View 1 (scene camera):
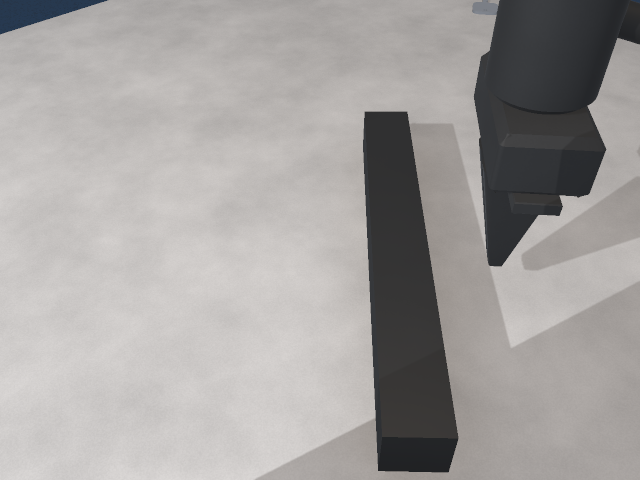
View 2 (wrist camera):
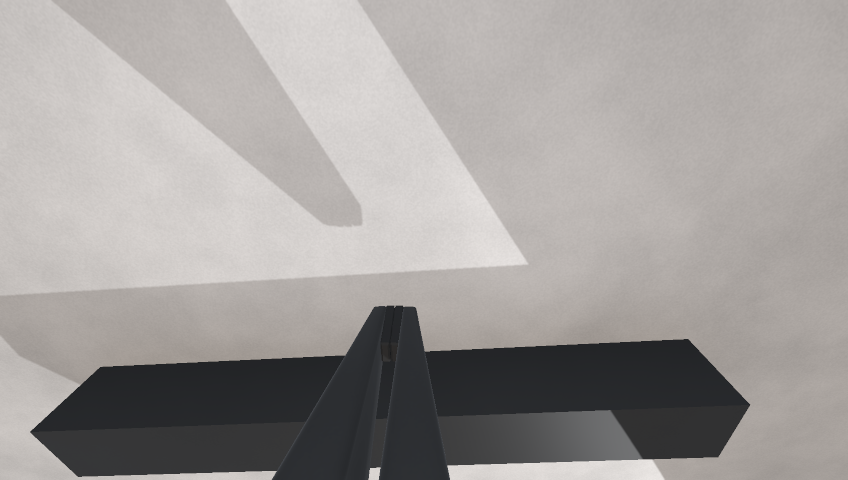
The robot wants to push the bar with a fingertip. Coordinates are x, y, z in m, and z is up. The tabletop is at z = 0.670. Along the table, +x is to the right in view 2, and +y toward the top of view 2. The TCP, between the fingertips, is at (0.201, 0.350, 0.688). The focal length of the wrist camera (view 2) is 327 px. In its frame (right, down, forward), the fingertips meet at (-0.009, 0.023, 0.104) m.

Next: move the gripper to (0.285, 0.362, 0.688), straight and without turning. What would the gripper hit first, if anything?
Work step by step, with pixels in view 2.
Path of the gripper's tip: (395, 313) to (674, 285)
Height above the table: 0.018 m to 0.018 m
Nothing is in the way.
Answer: Nothing
